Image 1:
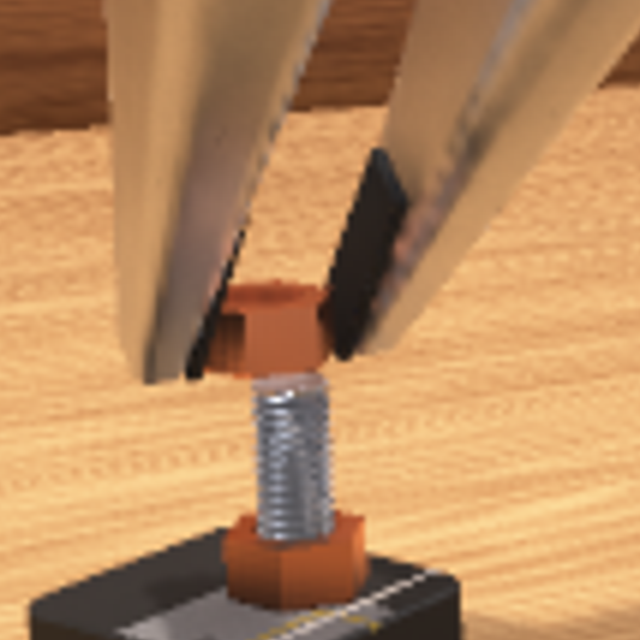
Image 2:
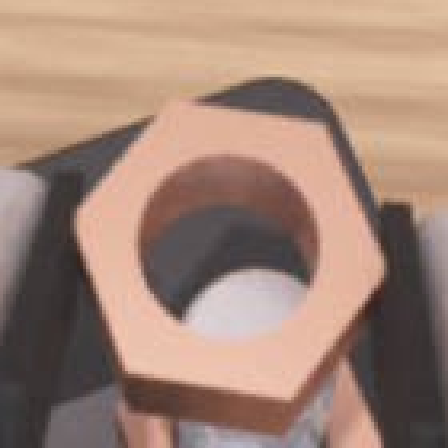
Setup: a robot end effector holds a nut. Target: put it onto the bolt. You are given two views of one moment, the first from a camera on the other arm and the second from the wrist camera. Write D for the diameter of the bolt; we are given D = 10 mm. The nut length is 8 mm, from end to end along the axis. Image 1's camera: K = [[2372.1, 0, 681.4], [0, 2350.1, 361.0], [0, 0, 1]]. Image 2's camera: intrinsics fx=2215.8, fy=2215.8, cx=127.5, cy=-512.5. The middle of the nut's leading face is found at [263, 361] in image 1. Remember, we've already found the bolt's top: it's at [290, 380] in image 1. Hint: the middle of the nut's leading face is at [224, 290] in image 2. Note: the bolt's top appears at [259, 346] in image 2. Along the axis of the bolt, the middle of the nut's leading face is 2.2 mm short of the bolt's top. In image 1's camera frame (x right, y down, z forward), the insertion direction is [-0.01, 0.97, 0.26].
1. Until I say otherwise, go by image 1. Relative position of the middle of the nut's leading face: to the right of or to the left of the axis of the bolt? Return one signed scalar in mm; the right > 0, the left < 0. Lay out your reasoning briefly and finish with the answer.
Bottom at [263, 361], bolt at [290, 380]
Gap along the axis ≈ 2.2 mm
Pushed straight on, it lands at [264, 378]
Its miss has a component of 25.3 px to the left
Scale that way ≈ 8.13 px/mm
Offset = 25.3 / 8.13 = 3.1 mm
Final answer: -3.1
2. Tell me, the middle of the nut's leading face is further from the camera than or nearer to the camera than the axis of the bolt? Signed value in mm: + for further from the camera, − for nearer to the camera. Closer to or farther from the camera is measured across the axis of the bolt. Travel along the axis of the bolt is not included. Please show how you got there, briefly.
Image 1: bottom at [263, 361], bolt at [290, 380]
Image 2: bottom at [224, 290], bolt at [259, 346]
Let g be the gap along the axis, d the offset away from image 1's camera, and s the offset to the right in image 1
s ≈ -3.1 mm
In image 1 it looks 2.5 mm out along the axis: 0.97 g + 0.26 d = 2.5
In image 2 it looks 2.9 mm out along the axis: 0.28 g + 0.91 d - 0.29 s = 2.9
Solving: g = 2.2 mm, d = 1.5 mm
Final answer: +1.5
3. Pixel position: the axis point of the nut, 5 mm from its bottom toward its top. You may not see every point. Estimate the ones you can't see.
[262, 323]
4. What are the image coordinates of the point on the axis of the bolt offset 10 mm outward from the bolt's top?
[287, 303]
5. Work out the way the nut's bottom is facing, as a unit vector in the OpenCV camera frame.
[-0.01, 0.97, 0.26]
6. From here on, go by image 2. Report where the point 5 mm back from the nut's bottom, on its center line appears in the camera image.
[226, 263]
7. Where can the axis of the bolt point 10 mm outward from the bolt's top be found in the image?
[265, 295]
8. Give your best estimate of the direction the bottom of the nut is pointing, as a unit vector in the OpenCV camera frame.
[0.01, 0.60, 0.80]
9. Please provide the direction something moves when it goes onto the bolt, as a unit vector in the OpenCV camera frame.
[0.01, 0.60, 0.80]
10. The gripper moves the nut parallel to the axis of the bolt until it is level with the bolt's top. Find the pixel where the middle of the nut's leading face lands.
[224, 301]
